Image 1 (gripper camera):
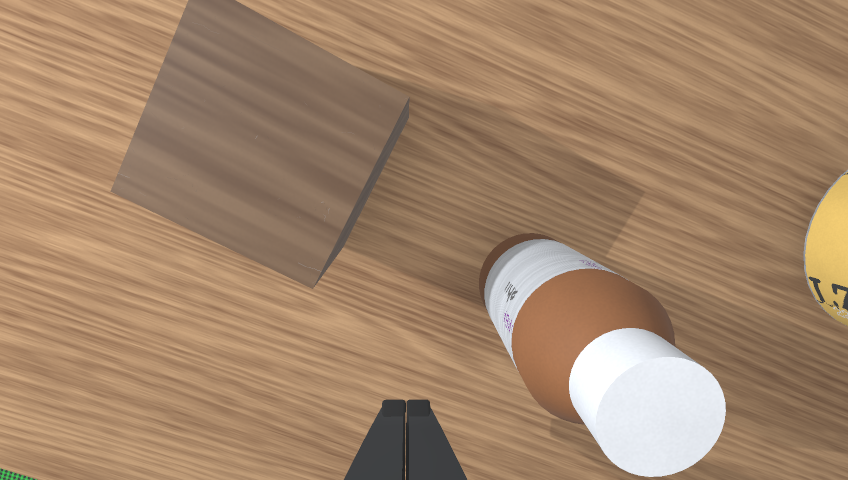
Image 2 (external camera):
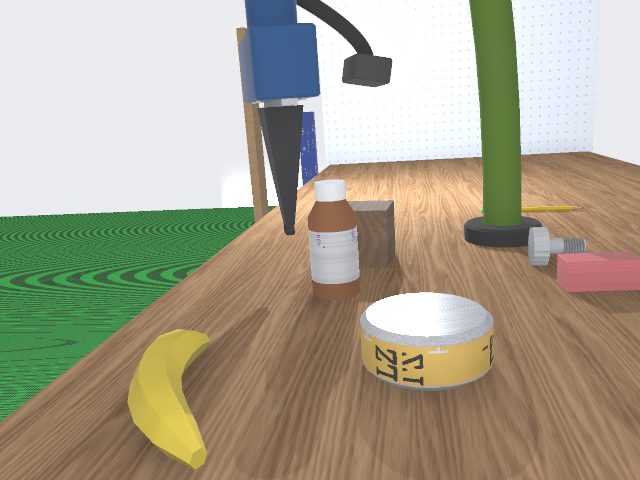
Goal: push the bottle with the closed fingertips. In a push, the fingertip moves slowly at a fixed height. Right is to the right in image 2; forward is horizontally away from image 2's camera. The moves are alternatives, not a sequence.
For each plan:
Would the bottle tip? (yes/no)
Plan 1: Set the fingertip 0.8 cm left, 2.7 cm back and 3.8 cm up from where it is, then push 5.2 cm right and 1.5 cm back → yes
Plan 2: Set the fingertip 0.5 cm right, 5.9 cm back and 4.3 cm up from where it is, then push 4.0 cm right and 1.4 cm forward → yes
